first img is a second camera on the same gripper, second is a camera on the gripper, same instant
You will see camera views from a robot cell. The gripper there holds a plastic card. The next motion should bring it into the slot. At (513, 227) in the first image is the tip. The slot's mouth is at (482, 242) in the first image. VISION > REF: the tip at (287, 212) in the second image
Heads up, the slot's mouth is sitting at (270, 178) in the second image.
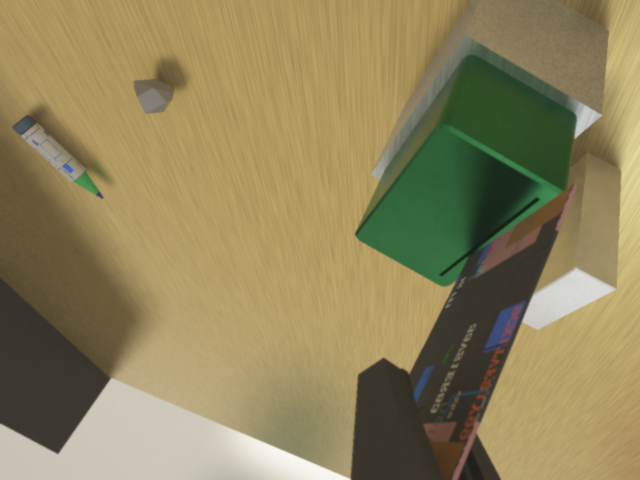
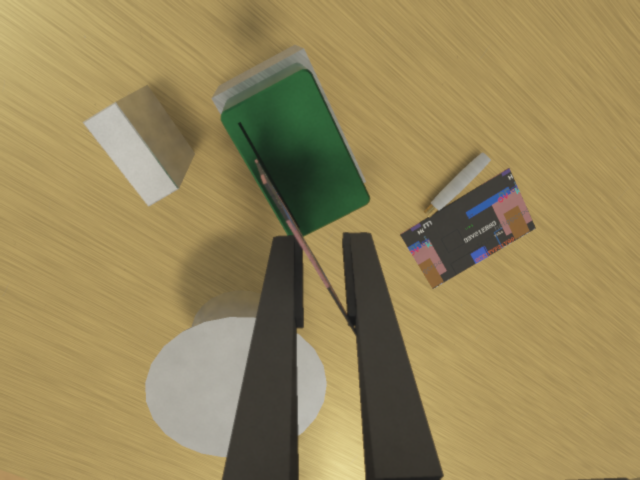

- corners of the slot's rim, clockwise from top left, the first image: (439, 273), (534, 198), (538, 201), (443, 275)
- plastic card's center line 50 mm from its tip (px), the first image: (446, 371)
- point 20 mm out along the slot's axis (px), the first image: (469, 290)
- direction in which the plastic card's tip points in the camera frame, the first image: [0.52, -0.74, 0.43]
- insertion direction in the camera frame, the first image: [0.38, -0.74, 0.56]
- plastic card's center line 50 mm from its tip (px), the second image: (300, 238)
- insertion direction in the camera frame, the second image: [-0.13, -0.41, 0.90]
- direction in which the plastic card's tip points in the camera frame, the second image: [-0.16, -0.23, 0.96]
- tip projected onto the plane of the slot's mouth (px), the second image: (286, 209)
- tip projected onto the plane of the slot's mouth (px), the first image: (515, 218)
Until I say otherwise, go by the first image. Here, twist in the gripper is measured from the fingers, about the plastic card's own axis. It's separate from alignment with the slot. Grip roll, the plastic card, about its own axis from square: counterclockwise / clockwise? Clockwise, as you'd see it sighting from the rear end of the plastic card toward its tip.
counterclockwise
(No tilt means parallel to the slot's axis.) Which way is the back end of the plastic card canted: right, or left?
It's canted left.
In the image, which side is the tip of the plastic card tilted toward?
Right
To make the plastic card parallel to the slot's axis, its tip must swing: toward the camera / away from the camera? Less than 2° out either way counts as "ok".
away
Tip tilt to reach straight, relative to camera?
5° away from the camera.
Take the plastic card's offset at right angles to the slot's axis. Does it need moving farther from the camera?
Yes.
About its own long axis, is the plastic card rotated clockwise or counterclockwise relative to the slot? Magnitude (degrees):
counterclockwise, 2°
